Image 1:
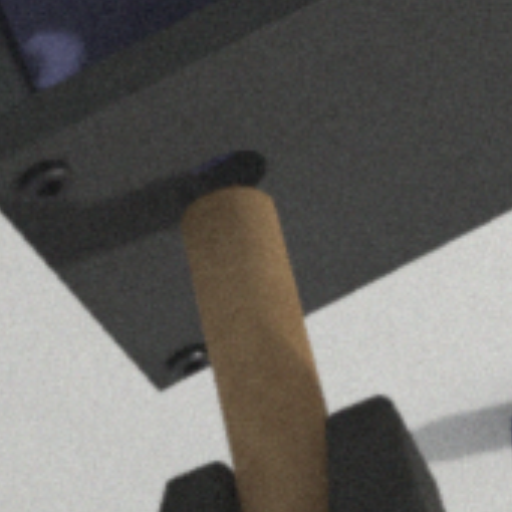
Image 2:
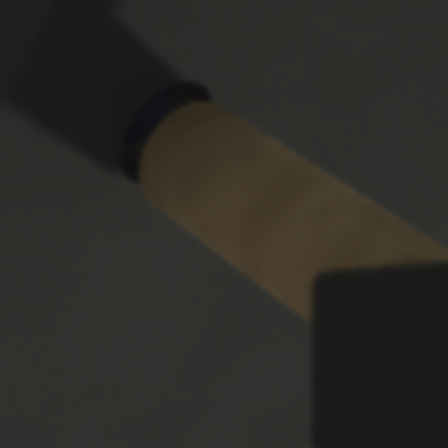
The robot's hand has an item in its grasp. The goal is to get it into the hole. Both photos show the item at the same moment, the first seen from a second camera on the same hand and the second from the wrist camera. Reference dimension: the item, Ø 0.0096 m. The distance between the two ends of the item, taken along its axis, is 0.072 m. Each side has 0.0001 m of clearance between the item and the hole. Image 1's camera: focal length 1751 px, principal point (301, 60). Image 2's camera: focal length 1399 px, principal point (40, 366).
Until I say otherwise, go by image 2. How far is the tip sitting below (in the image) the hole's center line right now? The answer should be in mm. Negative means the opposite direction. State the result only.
0.4
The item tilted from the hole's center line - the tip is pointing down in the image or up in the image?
down
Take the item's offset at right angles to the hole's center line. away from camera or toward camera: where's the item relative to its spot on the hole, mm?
toward camera, 0.8 mm
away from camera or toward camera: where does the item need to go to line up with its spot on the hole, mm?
away from camera, 0.8 mm
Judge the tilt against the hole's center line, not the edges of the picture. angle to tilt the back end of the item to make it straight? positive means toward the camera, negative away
-11.0°
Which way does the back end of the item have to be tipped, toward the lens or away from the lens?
Away from the lens
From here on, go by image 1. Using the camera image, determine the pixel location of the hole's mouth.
(222, 181)
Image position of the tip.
(225, 208)
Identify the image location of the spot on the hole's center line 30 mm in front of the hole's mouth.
(344, 435)
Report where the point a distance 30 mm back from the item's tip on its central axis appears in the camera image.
(289, 474)
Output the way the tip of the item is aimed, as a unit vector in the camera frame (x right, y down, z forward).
[-0.22, -0.74, 0.63]
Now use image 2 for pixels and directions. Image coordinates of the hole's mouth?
(166, 133)
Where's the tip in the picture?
(180, 151)
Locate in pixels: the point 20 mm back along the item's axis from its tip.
(340, 262)
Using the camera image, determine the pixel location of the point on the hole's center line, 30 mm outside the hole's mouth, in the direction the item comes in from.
(426, 352)
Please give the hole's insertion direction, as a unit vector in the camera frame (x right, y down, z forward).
[-0.58, -0.62, 0.54]
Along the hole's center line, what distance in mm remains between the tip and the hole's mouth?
2.8 mm
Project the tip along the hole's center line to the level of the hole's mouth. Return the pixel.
(158, 133)
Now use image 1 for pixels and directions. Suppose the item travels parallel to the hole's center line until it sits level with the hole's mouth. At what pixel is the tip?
(215, 186)
